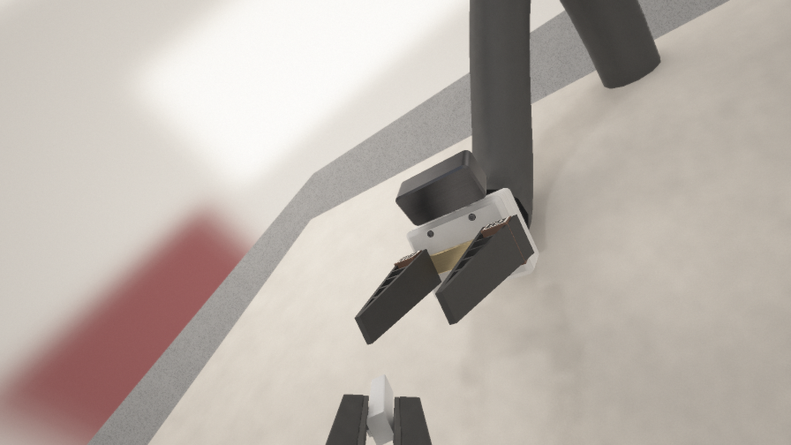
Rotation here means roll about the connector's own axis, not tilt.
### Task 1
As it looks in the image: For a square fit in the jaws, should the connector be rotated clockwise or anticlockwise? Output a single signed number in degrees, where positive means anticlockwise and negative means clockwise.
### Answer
-26.8
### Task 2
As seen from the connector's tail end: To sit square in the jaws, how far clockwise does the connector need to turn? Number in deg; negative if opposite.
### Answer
26.8
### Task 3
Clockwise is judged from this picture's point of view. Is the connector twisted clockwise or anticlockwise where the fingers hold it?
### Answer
Anticlockwise
